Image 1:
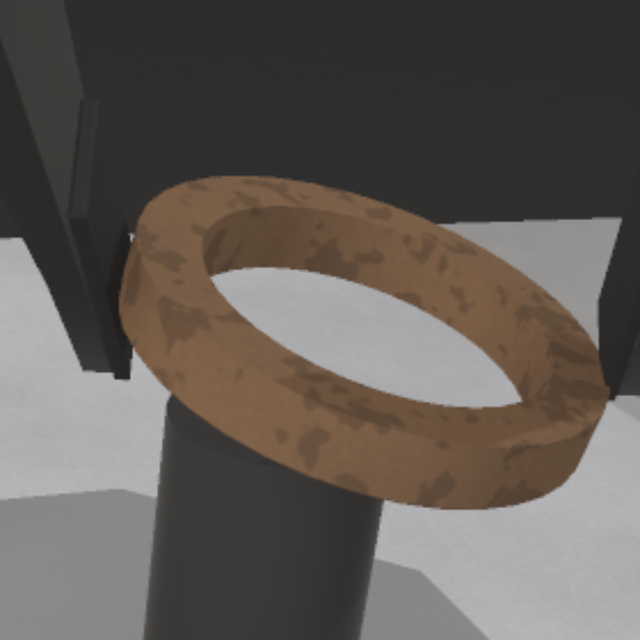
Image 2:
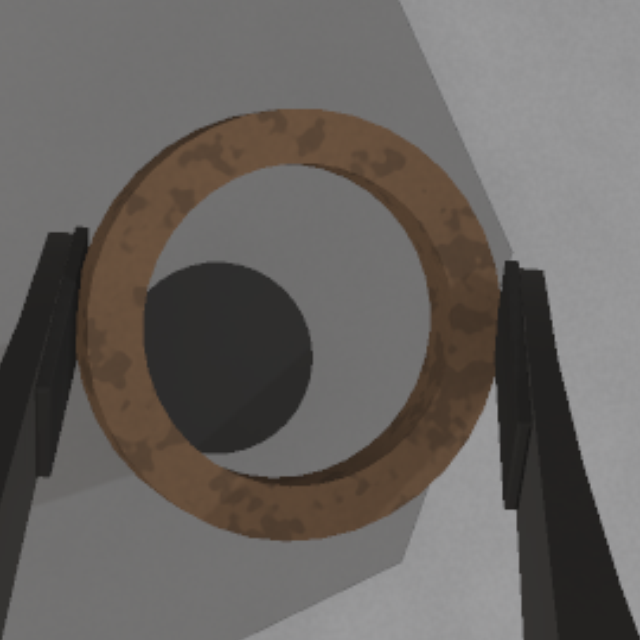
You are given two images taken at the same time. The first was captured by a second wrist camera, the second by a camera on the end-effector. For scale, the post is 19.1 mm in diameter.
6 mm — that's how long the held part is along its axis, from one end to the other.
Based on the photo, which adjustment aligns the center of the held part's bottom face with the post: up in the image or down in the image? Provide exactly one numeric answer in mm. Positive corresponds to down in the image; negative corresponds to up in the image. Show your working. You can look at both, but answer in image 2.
Leading end at [283, 320], post at [217, 357]
Gap along the axis ≈ 4.4 mm
Pushed straight on, it lands at [278, 323]
Its miss has a component of 34.7 px up in the image
Scale that way ≈ 10.0 px/mm
Offset = 34.7 / 10.0 = 3.5 mm
Answer: 3.5
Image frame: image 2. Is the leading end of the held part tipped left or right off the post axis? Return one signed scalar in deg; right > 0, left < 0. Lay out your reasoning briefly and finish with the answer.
Leading end at [283, 320]
10 mm back along its center line: [314, 327]
If it were straight, that would be at [296, 314]
The difference has a component of 18.3 px right
At about 10.64 px/mm, that's 18.3 / 10.64 = 1.7 mm
Its tail end leans asin(1.7 / 10) = 10° that way, so its leading end points left
Answer: -10
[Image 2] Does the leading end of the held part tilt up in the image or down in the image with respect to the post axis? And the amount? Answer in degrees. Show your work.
Leading end at [283, 320]
10 mm back along its center line: [314, 327]
If it were straight, that would be at [296, 314]
The difference has a component of 13.0 px down in the image
At about 10.7 px/mm, that's 13.0 / 10.7 = 1.2 mm
Its tail end leans asin(1.2 / 10) = 7° that way, so its leading end points up in the image
Answer: up, 7°
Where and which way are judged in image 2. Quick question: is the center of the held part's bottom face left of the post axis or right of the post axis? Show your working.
Leading end at [283, 320], post at [217, 357]
Gap along the axis ≈ 4.4 mm
Pushed straight on, it lands at [278, 323]
Its miss has a component of 60.5 px right
Scale that way ≈ 9.99 px/mm
Offset = 60.5 / 9.99 = 6.1 mm
Answer: right
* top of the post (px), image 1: [282, 418]
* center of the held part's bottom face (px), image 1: [359, 363]
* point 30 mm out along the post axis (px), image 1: [331, 59]
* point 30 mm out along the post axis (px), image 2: [247, 342]
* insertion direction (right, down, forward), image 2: [-0.19, 0.11, 0.97]
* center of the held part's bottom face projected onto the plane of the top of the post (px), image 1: [352, 410]
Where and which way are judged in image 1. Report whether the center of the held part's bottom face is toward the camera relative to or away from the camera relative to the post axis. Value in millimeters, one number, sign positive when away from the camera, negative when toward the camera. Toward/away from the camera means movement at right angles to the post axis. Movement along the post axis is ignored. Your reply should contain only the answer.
4.0
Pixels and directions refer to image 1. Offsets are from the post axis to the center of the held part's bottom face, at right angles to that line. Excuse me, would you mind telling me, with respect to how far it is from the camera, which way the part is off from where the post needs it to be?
Too far from the camera
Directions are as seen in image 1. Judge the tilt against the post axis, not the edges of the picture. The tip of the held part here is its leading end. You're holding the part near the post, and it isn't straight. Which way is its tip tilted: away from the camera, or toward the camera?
away
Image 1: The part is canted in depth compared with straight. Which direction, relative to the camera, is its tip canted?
Away from the camera
